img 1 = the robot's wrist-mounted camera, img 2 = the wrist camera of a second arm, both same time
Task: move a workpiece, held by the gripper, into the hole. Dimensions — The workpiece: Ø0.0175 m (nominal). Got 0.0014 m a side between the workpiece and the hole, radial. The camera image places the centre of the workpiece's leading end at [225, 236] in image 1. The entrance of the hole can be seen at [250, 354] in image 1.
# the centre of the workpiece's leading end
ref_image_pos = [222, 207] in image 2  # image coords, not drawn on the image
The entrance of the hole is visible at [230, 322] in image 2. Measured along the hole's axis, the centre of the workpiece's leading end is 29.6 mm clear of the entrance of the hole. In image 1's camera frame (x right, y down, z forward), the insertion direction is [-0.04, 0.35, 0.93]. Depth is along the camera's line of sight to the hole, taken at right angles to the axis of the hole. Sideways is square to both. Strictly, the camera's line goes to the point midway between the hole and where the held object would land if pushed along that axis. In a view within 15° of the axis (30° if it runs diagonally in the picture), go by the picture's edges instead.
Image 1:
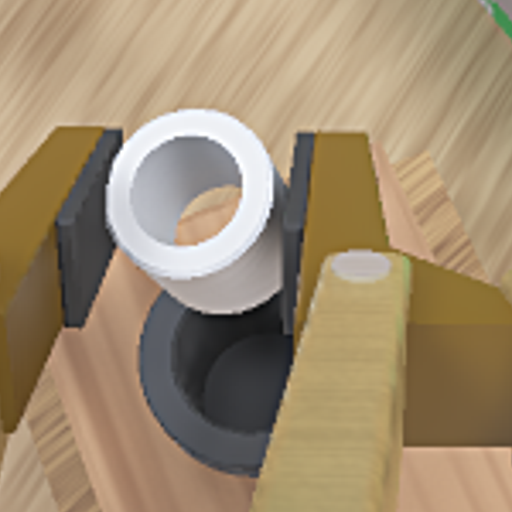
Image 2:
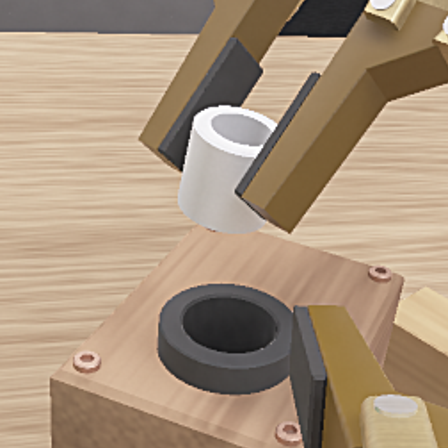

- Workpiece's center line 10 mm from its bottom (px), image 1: [202, 209]
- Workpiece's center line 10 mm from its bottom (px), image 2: [234, 161]
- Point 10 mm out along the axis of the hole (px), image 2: [234, 283]
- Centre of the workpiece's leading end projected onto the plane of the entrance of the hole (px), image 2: [209, 332]
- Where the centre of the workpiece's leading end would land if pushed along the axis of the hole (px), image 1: [252, 310]
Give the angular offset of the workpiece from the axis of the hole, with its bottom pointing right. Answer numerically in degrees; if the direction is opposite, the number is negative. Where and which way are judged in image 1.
7
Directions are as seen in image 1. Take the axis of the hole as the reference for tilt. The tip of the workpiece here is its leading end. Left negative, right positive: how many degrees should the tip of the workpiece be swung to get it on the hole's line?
-7°
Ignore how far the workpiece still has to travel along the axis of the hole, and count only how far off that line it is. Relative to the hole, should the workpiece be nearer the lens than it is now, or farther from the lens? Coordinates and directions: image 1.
Nearer
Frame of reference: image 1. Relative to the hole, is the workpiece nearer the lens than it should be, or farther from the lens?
Farther
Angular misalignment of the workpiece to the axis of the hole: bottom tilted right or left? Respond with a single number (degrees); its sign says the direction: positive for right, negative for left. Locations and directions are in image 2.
-7
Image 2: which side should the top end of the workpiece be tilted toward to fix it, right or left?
left
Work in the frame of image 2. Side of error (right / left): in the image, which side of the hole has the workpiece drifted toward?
Left
